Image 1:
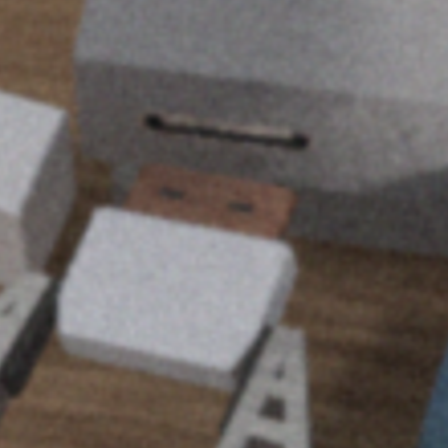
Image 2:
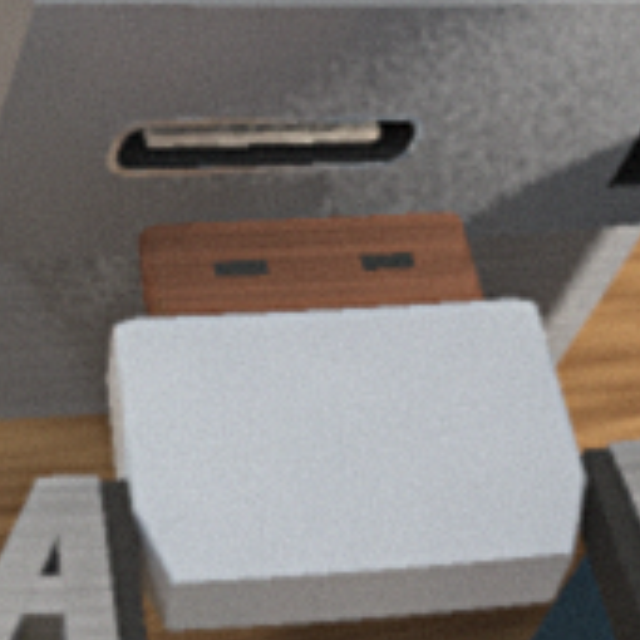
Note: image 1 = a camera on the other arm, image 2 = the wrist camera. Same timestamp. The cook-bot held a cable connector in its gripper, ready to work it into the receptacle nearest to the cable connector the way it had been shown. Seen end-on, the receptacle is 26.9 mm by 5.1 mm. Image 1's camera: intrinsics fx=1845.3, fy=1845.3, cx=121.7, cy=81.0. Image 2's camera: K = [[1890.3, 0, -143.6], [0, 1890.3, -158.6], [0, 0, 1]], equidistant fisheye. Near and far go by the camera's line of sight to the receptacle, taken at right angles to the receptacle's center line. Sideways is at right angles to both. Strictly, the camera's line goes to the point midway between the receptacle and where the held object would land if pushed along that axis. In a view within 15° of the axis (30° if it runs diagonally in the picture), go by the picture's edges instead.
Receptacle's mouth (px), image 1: [226, 132]
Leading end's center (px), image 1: [219, 181]
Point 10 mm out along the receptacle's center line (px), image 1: [217, 185]
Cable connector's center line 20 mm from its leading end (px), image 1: [176, 287]
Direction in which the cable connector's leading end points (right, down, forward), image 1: [0.35, -0.77, 0.53]
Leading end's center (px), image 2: [301, 234]
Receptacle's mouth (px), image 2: [271, 145]
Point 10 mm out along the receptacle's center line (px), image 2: [310, 237]
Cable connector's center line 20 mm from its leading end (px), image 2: [341, 439]
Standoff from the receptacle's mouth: 9 mm
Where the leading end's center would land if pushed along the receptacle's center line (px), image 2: [267, 155]
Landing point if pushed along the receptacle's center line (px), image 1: [226, 136]
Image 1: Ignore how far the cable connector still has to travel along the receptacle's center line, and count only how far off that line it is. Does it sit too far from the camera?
Yes.
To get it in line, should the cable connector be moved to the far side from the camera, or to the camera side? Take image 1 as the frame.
To the camera side, 1 mm.
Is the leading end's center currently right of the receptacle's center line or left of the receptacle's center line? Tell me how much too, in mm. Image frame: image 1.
0 mm
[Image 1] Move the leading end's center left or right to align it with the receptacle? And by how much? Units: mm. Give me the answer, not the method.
0 mm
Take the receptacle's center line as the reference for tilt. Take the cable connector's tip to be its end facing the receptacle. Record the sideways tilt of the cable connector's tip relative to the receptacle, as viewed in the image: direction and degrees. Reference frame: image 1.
Right, 11°
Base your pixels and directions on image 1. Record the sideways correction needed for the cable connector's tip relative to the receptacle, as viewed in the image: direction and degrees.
Left, 11°
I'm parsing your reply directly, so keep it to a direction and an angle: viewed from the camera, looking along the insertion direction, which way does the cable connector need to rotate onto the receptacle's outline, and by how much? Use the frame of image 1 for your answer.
clockwise 12°
